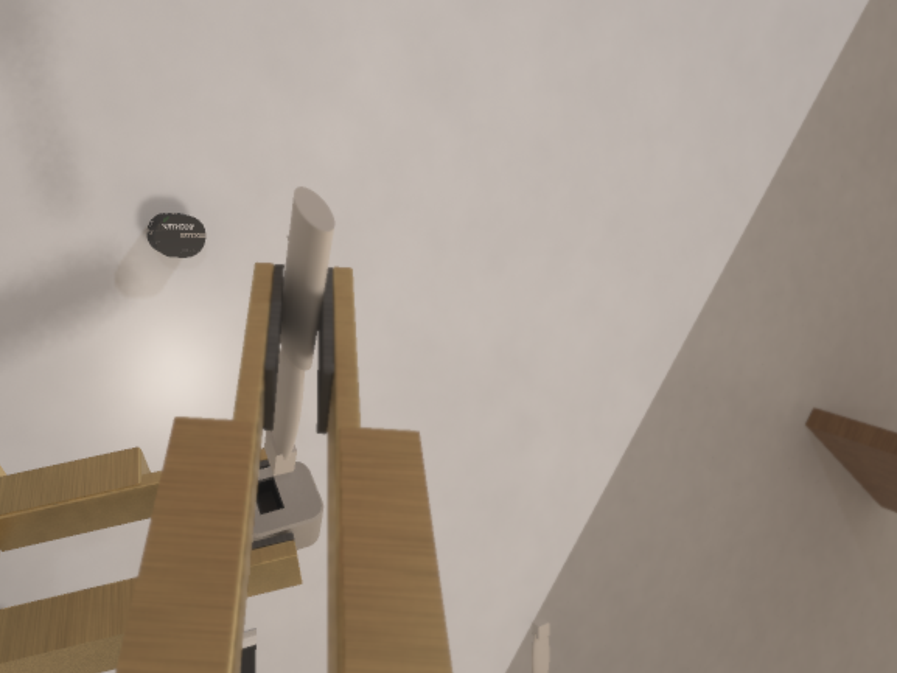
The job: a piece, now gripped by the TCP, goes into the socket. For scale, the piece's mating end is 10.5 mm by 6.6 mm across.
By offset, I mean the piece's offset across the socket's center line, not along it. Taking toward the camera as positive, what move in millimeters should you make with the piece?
-1.1 mm

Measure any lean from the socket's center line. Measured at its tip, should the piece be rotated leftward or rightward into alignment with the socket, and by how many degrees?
Rightward, 2°

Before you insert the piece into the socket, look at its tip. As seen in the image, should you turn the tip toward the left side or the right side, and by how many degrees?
The right side, 2 degrees

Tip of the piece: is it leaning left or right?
Left.

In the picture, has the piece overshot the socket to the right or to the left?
It has overshot to the right.

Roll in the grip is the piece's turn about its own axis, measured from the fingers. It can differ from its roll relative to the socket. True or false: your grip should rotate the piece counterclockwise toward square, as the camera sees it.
False

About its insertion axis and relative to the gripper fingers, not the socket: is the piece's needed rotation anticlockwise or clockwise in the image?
clockwise
